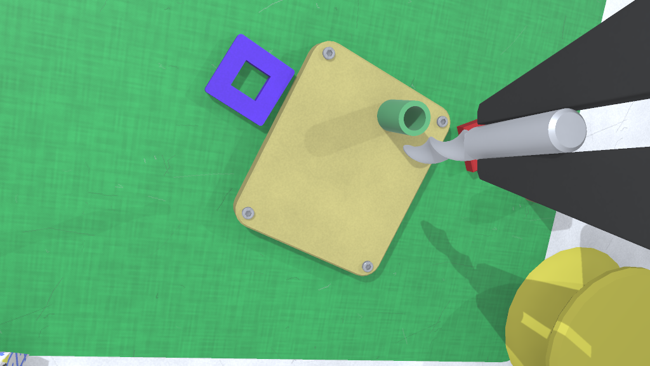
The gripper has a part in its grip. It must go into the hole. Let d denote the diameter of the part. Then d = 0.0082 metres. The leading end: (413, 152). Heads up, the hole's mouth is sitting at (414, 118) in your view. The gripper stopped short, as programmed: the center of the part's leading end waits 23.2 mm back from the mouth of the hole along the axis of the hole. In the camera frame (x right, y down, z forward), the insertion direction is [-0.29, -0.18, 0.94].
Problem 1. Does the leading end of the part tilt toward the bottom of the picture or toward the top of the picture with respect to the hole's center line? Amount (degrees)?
Down, 9°
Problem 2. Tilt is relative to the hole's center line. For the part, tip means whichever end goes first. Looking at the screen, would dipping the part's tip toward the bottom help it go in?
No
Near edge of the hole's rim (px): (404, 116)
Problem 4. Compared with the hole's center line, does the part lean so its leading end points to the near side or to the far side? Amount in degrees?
Far side, 6°
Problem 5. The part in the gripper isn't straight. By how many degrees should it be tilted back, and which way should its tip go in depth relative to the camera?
6°, tip toward the camera
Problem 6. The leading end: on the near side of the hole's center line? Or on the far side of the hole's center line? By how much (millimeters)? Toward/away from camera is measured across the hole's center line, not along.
Near side, 9.8 mm
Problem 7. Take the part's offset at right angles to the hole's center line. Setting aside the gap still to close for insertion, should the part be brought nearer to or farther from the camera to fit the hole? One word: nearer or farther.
farther
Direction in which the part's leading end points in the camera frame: [-0.22, 0.00, 0.98]
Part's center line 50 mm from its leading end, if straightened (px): (510, 178)
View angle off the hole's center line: 27°
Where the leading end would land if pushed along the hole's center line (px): (384, 145)
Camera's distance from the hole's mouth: 19.1 cm
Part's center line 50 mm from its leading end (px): (498, 140)
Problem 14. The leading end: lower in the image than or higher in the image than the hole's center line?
Lower
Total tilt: 11°
